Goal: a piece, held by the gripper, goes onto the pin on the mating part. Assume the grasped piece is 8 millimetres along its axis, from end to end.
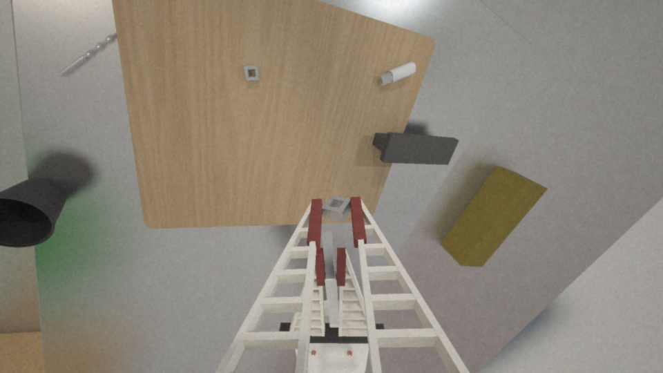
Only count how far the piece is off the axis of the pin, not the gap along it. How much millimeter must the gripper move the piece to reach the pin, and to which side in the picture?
8.3 mm to the left

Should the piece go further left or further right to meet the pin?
left

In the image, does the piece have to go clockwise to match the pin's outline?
No.

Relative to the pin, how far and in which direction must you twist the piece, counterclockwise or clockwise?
Twist it 25° counterclockwise.

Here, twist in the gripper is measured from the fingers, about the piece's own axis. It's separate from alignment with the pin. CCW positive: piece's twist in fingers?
-25°
